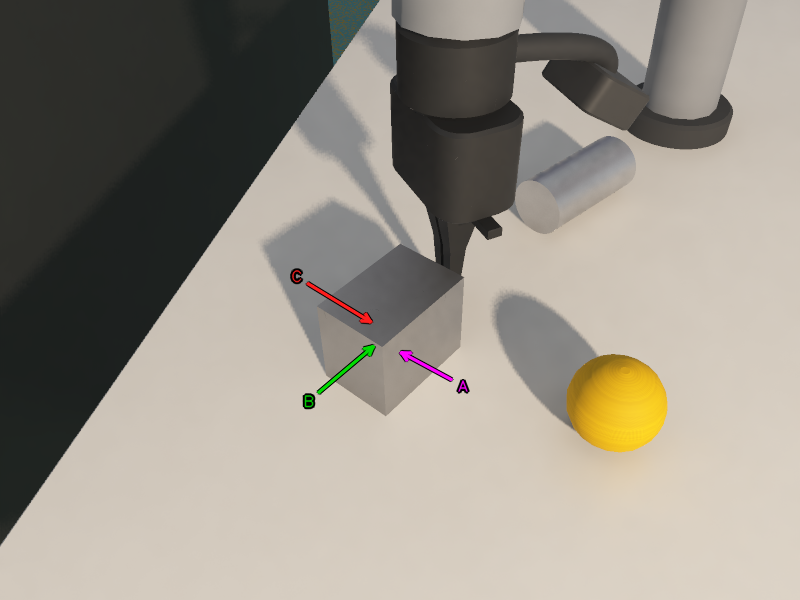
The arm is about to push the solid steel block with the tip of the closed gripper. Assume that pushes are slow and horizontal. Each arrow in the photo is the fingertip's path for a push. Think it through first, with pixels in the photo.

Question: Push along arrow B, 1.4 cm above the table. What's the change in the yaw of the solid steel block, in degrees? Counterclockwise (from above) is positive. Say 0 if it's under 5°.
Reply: Center of mass: [393, 327]
Path: [318, 392] to [373, 346]
Looking along the push, its line passes 0.9 cm left of the center of mass.
Pushing on the left turns it clockwise.
Answer: -26
